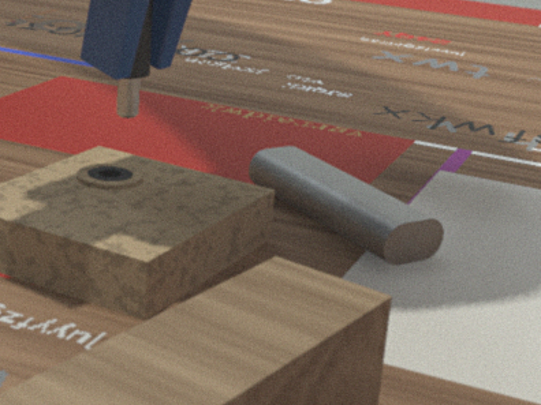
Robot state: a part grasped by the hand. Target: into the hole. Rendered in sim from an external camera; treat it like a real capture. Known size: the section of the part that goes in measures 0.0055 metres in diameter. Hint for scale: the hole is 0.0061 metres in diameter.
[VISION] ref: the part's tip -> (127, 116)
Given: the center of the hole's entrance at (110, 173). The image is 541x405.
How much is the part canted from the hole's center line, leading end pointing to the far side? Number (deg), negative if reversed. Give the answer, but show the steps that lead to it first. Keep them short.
If it were straight, the part would be seen about 74° from end-on
It's seen about 74° from end-on
Its upper end leans 74 - 74 = 0°
Answer: 0
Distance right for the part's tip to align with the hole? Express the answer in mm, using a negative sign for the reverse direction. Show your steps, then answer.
Leading end at (127, 116), hole at (110, 173)
Gap along the axis ≈ 15.1 mm
Pushed straight in, it lands at (125, 173)
Its miss has a component of 15.1 px right
Scale that way ≈ 3.95 px/mm
Offset = 15.1 / 3.95 = 3.8 mm
Answer: -3.8
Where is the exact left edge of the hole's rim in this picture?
(98, 173)
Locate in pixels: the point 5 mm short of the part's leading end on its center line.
(128, 96)
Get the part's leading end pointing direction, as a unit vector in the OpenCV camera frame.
[-0.07, 0.94, 0.35]
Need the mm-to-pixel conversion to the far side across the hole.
1.3
